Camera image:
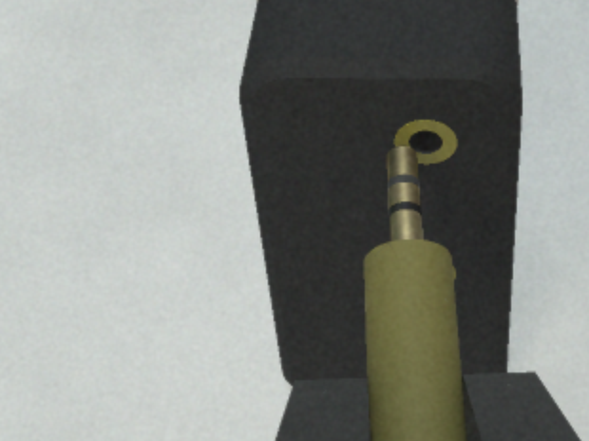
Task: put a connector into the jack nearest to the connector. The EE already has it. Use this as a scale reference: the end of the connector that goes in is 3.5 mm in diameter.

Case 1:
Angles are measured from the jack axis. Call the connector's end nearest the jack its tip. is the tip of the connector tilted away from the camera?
no

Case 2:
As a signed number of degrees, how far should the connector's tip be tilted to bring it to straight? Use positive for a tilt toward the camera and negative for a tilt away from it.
-10°

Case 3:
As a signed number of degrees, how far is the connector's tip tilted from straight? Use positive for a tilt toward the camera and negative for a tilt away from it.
+10°

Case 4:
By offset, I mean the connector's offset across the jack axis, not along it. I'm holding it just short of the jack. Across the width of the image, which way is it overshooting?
To the left.

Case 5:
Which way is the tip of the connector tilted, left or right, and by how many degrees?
Left, 5 degrees
